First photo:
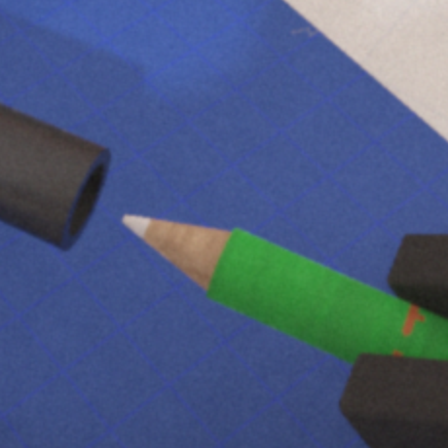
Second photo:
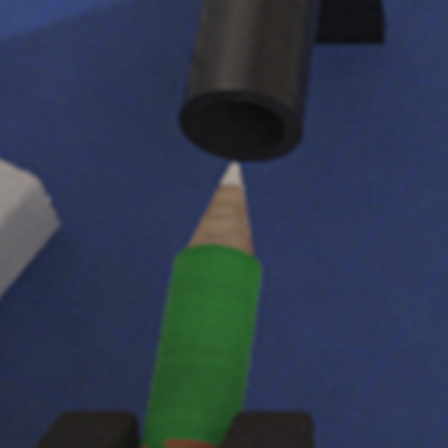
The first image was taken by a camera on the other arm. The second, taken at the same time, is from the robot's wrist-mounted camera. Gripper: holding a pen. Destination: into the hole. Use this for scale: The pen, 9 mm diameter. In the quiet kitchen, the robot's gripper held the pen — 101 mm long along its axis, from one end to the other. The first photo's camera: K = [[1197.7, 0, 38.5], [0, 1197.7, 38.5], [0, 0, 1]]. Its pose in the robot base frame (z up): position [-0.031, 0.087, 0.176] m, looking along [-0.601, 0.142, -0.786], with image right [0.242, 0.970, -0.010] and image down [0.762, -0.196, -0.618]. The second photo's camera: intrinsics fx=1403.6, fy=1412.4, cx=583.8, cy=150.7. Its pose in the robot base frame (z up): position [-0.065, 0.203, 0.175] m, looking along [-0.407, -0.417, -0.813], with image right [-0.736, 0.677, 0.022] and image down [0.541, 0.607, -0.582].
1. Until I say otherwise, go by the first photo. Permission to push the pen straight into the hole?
Yes. It's lined up and straight, so push it straight in.
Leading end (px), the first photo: (124, 218)
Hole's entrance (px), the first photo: (86, 199)
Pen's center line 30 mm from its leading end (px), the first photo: (361, 325)
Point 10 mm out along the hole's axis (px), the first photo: (161, 232)
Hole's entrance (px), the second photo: (241, 127)
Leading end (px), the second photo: (234, 166)
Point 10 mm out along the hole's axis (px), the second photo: (229, 202)
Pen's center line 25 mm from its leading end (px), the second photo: (201, 373)
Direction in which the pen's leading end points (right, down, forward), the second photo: [-0.01, -0.81, 0.58]
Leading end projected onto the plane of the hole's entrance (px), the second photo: (240, 128)
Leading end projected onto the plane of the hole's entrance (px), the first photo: (86, 201)
